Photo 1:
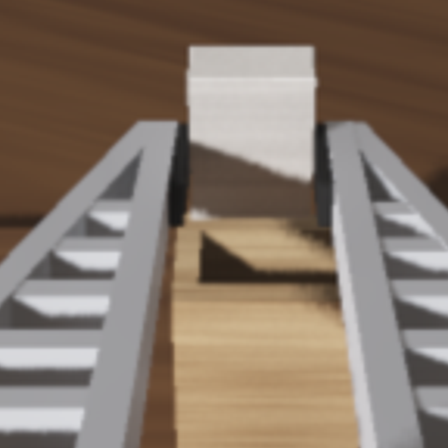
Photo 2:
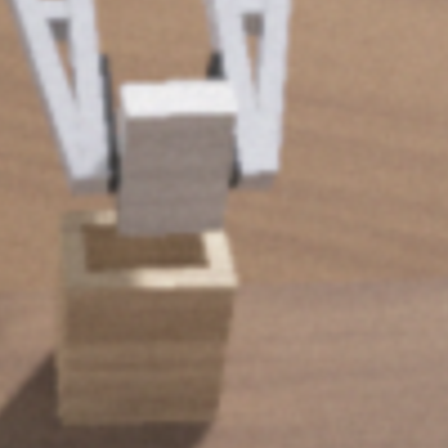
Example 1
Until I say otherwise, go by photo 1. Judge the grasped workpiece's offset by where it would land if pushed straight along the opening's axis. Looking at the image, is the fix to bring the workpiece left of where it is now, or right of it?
The fix is to bring it right.
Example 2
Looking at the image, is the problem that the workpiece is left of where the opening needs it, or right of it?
It's left of it.
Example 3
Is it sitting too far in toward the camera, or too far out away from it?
Too far out away from it
